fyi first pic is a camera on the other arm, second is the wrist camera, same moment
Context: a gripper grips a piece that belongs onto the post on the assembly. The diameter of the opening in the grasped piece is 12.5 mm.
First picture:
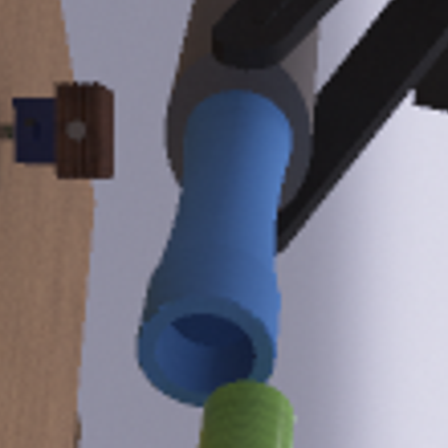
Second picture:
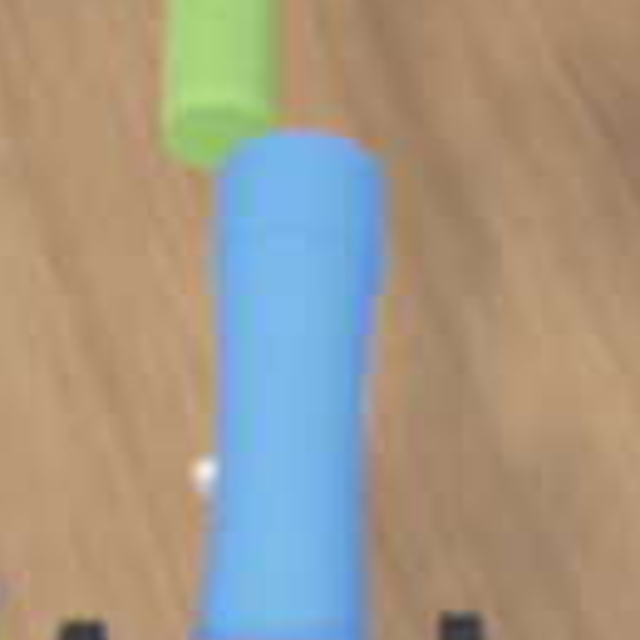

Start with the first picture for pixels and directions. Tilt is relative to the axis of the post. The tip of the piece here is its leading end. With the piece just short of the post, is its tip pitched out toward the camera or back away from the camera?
Out toward the camera

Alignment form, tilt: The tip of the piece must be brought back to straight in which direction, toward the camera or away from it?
The tip must be brought back 3° away from the camera.

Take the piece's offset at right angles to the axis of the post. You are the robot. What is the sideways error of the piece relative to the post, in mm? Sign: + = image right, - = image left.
-6.3 mm

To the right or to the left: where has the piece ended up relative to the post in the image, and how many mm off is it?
To the left, 6.3 mm

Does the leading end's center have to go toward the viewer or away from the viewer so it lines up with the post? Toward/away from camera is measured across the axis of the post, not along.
away

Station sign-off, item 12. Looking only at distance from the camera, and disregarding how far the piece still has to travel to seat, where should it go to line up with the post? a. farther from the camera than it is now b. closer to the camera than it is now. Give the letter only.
a
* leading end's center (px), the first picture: (205, 354)
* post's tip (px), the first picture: (248, 415)
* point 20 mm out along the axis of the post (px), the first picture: (258, 318)
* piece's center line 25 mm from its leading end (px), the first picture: (221, 246)
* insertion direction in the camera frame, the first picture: [-0.07, 0.67, -0.74]
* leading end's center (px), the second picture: (298, 180)
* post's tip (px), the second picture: (217, 137)
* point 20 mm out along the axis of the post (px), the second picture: (215, 302)
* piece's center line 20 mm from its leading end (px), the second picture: (291, 344)
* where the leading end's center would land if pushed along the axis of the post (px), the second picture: (298, 166)
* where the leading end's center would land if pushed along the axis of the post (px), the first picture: (204, 364)
